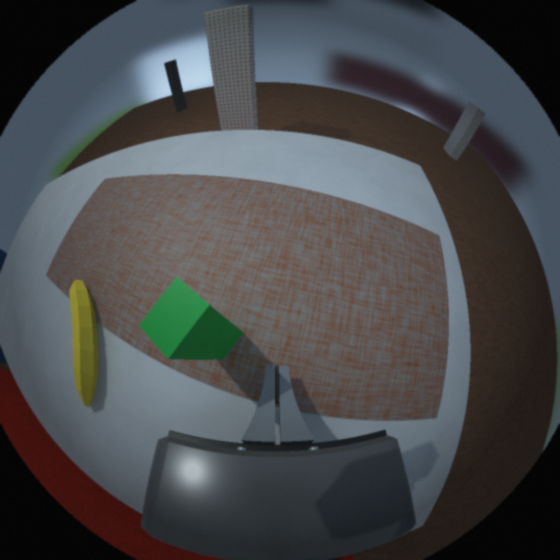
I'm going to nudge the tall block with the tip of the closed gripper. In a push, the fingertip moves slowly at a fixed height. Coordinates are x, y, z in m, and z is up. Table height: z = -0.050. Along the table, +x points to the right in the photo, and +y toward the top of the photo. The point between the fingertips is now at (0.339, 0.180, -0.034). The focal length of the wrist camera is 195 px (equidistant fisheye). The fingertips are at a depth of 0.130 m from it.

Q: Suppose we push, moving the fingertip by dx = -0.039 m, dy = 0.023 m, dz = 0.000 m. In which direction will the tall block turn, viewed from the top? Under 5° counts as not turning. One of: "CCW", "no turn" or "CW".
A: CCW
